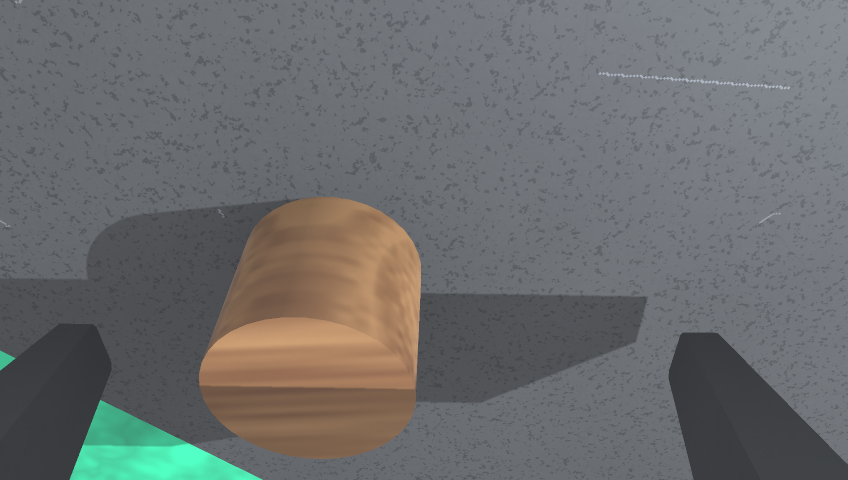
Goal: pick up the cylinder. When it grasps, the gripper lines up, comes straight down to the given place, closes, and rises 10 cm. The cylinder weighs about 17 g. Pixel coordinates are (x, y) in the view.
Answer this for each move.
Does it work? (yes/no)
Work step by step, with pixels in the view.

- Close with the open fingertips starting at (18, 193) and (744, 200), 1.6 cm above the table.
Way in: clear.
Between the pads: nothing. They close 0.5 cm to the side of it.
Answer: no
